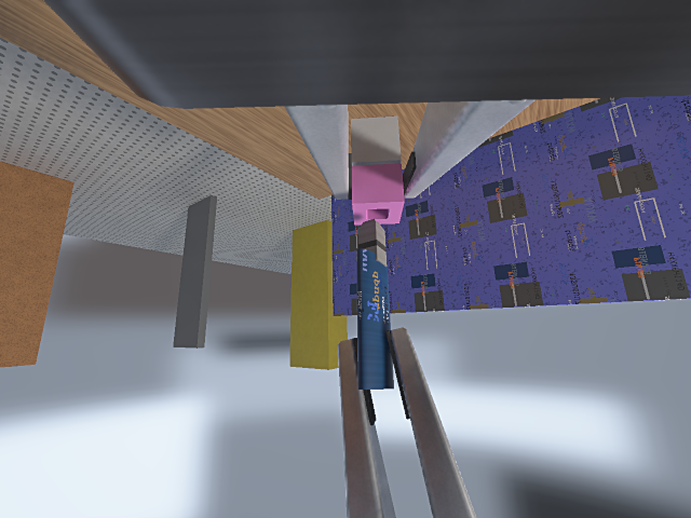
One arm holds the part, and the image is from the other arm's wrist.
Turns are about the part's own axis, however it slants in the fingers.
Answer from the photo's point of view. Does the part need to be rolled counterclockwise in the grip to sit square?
no
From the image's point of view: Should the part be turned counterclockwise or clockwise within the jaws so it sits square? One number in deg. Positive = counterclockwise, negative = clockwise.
-18
